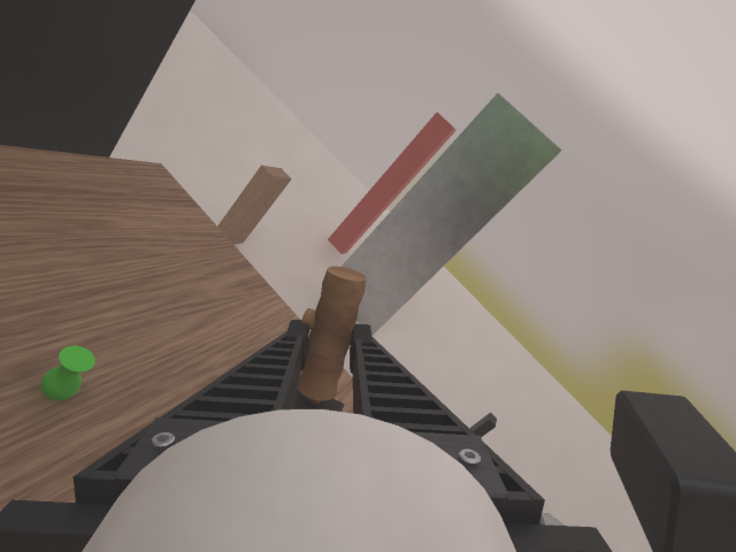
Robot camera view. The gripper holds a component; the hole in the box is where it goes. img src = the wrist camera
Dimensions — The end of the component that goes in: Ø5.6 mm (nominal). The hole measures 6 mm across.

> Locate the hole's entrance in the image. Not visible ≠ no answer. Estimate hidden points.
[314, 399]
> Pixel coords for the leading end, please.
[314, 399]
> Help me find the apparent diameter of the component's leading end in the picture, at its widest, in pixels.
14 px
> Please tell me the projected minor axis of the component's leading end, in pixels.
8 px
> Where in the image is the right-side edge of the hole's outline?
[321, 401]
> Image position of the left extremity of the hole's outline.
[307, 396]
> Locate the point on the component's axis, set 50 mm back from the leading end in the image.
[344, 283]
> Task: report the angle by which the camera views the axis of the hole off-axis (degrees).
58°
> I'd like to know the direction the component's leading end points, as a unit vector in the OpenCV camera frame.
[-0.25, 0.93, 0.28]
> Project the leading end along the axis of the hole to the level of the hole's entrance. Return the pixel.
[313, 400]
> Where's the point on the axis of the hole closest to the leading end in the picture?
[314, 397]
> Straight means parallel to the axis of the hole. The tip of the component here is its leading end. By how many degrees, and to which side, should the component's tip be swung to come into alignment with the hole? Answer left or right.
3 degrees, left
